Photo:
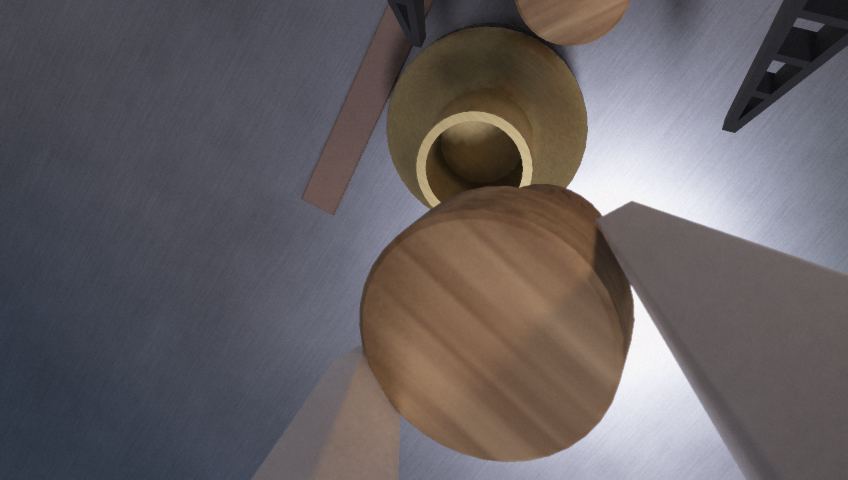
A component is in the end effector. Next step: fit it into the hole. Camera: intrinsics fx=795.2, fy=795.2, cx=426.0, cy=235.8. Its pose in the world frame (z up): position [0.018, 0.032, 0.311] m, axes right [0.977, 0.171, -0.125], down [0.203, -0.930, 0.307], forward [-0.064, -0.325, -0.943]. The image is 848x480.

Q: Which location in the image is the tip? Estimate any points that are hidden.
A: (544, 251)
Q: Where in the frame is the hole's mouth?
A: (473, 169)
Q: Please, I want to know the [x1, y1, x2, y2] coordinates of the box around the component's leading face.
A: [478, 184, 614, 314]
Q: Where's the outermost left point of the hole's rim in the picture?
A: (425, 167)
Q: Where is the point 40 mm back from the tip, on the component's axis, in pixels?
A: (483, 342)
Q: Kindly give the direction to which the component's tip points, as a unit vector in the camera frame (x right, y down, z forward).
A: [0.34, -0.30, 0.89]
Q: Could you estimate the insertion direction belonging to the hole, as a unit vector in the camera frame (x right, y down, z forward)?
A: [0.13, -0.31, 0.94]
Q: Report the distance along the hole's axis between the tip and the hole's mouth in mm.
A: Can't tell exactly from nearly end-on: roughly 60 to 84 mm. A look from the side would settle it.
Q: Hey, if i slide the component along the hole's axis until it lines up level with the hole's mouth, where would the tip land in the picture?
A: (540, 156)
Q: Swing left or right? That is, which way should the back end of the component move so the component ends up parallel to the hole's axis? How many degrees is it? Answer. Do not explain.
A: Right, 13°
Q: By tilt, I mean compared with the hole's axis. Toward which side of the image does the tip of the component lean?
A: Right
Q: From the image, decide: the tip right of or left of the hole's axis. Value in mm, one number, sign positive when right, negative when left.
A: 19
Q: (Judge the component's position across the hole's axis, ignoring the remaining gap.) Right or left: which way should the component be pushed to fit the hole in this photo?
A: It should be pushed to the left.
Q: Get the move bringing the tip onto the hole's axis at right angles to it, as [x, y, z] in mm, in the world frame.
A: [-17.6, -7.2, 0.0]
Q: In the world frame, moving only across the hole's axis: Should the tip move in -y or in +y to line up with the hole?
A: -y
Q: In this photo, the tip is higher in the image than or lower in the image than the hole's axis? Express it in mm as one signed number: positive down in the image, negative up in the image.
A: -4
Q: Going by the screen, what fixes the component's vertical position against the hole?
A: Bring it lower
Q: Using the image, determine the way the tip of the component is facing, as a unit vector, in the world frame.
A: [0.22, 0.05, -0.97]
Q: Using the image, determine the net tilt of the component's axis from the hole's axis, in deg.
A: 13°
